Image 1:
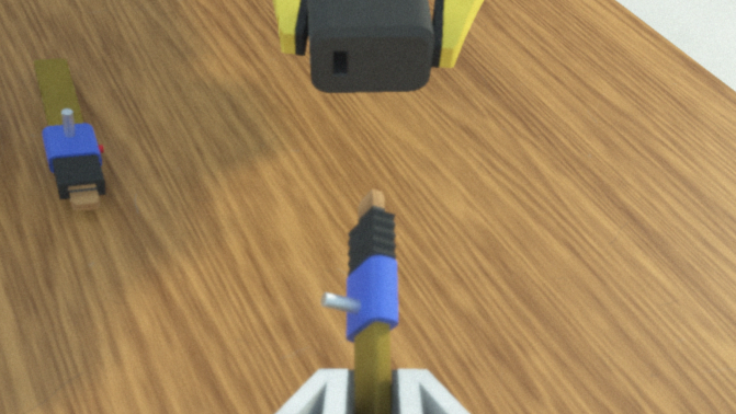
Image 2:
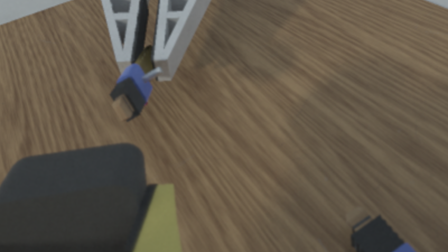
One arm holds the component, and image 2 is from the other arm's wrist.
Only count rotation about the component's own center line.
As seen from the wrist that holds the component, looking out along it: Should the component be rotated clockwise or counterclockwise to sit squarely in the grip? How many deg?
28° counterclockwise
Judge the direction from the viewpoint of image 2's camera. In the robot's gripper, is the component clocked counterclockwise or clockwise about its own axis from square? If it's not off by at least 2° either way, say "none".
Counterclockwise
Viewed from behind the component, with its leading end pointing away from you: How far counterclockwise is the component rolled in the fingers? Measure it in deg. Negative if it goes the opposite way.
-28
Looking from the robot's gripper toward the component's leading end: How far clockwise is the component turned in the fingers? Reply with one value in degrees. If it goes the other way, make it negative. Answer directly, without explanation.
28
